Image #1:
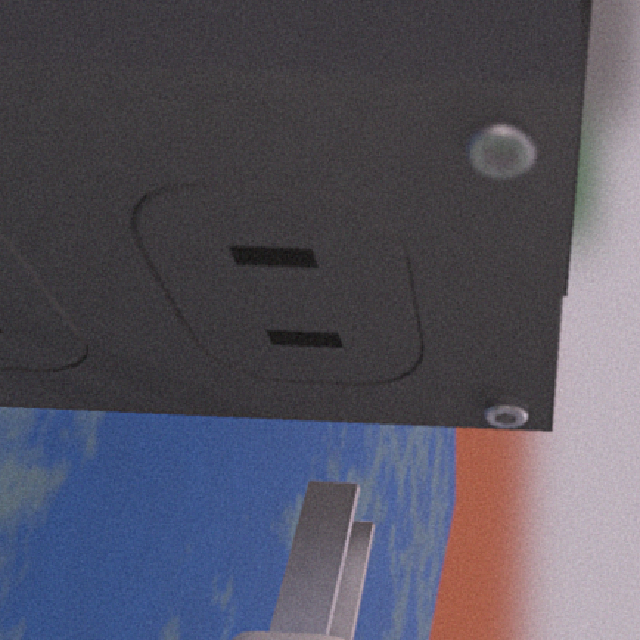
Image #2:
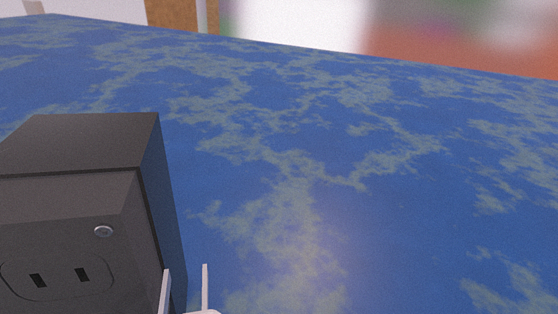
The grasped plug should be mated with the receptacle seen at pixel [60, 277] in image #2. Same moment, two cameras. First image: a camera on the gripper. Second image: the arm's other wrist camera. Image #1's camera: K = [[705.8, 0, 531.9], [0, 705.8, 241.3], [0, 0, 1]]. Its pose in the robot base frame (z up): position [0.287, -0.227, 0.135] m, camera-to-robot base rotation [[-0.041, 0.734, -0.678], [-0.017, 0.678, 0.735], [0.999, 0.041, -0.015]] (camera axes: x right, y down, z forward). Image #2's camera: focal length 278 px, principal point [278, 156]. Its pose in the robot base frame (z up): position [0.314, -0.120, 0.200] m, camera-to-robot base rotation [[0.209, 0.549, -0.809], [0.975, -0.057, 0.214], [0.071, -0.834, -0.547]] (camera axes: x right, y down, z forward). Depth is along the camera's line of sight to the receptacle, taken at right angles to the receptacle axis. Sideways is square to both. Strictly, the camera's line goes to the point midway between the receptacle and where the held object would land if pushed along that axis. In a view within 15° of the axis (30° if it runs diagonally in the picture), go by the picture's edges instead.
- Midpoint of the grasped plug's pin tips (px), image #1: [344, 502]
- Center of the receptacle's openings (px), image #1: [290, 300]
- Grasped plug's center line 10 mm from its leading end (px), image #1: [326, 581]
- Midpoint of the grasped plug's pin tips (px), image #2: [186, 271]
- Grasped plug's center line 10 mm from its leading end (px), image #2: [185, 298]
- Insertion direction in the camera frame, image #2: [-0.21, -0.55, 0.81]
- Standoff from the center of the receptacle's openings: 3.1 mm
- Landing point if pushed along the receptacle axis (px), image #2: [187, 263]
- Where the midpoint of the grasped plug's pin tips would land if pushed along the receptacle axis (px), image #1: [349, 479]

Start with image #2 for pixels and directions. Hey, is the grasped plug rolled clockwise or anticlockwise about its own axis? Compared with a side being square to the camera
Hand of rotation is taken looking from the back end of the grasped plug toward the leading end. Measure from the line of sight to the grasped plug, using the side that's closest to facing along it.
Anticlockwise

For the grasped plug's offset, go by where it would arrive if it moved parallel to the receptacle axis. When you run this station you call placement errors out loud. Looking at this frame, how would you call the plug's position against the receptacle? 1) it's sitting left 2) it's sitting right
2

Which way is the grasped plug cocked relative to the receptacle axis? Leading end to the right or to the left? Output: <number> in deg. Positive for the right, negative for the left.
0.0

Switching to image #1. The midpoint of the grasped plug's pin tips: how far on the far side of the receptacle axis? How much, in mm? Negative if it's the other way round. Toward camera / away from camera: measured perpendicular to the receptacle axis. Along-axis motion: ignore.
38.4

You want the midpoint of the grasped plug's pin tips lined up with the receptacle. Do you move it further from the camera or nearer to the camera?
Nearer
